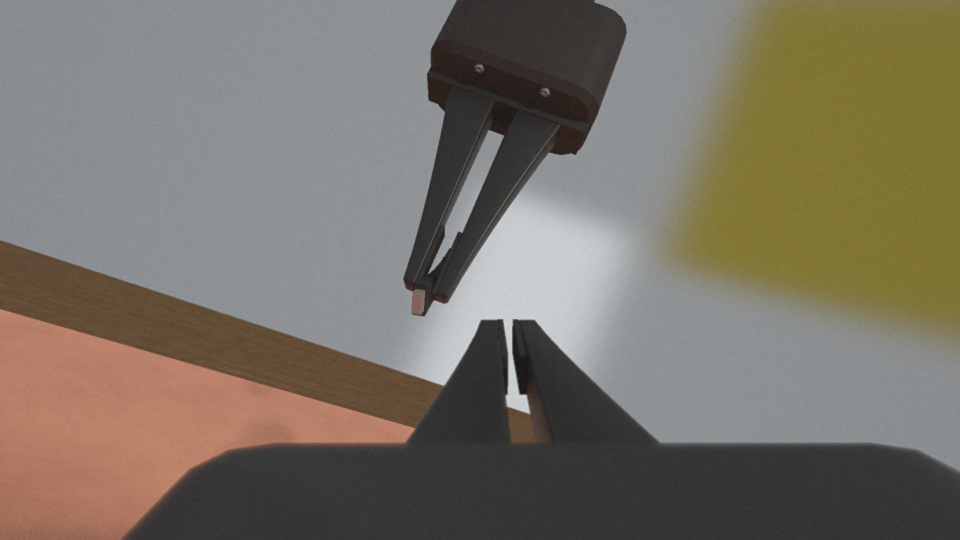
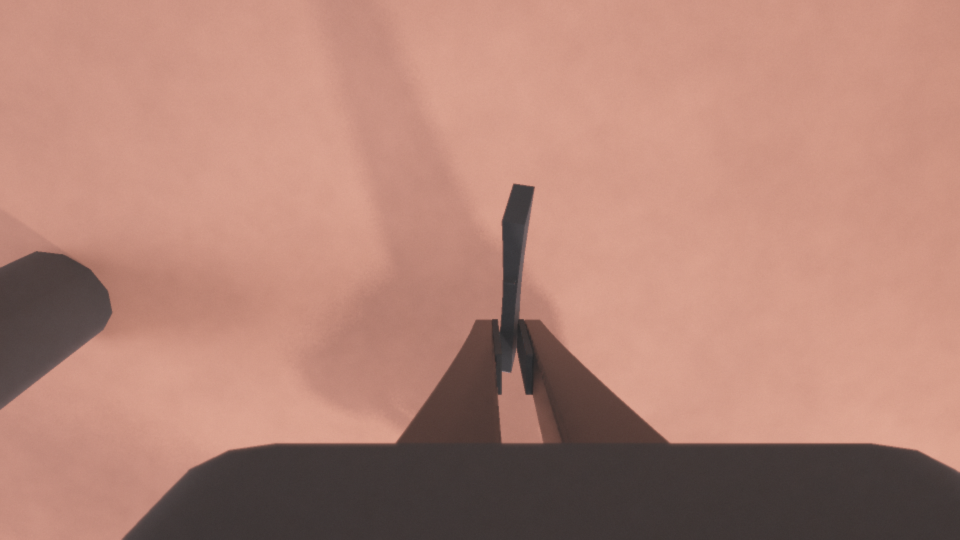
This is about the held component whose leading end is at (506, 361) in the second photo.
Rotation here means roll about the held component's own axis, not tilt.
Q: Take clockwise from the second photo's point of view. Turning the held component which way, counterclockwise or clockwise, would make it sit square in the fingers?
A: counterclockwise
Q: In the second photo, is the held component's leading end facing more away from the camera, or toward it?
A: away
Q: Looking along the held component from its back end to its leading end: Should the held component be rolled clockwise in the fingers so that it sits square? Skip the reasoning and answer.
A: no
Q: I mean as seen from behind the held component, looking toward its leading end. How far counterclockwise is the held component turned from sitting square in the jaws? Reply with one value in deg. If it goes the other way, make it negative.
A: -14
